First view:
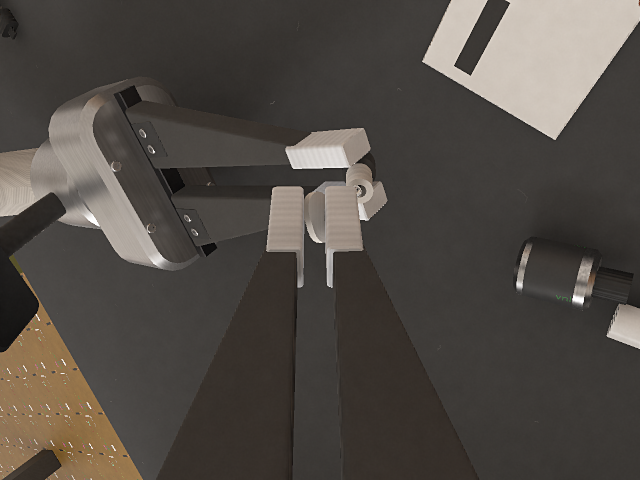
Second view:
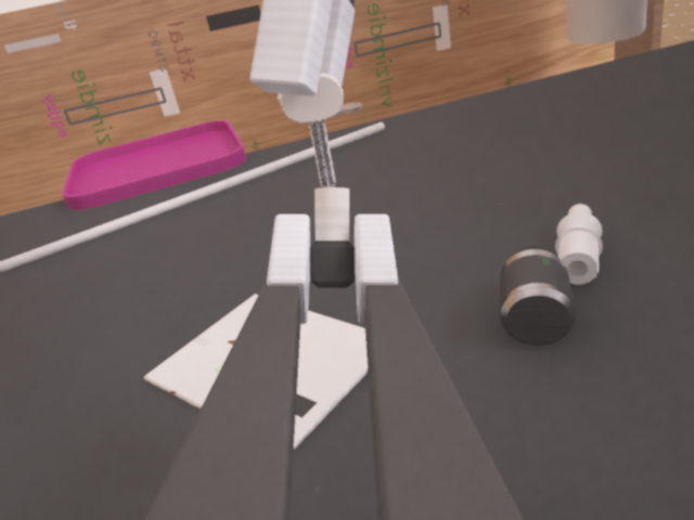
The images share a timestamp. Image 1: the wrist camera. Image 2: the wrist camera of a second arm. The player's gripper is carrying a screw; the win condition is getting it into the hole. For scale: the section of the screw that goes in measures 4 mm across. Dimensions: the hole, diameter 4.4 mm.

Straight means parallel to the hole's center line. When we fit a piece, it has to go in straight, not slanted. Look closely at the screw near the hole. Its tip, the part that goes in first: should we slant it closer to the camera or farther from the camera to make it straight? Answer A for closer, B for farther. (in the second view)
A
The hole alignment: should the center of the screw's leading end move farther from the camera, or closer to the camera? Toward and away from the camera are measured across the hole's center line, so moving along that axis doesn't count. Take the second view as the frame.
farther
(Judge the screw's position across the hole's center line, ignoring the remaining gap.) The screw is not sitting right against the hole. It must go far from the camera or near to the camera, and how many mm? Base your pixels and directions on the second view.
Far from the camera, by 0.7 mm.
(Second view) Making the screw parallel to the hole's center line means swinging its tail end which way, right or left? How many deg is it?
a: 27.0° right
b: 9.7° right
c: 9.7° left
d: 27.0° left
b
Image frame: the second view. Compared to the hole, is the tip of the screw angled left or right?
Right.
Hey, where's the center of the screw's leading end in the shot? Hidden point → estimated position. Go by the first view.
[356, 190]
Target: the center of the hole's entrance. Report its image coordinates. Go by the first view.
[359, 191]
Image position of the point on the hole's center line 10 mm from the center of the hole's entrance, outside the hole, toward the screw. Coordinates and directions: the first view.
[359, 204]
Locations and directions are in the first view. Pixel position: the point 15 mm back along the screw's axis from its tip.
[331, 208]
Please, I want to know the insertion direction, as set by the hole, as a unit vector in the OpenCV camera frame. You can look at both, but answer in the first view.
[0.05, -0.49, 0.87]
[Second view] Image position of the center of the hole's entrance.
[332, 189]
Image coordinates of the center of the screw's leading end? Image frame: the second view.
[328, 185]
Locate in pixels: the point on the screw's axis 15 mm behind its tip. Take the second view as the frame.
[317, 128]
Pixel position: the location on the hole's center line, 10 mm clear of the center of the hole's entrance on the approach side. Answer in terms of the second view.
[332, 150]
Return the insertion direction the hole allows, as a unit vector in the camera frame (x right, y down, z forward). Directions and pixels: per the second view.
[0.00, 1.00, 0.02]
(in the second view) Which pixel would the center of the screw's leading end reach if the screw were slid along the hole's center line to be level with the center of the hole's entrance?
[328, 189]
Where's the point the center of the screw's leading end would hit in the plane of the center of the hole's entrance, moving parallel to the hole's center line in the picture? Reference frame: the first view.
[356, 189]
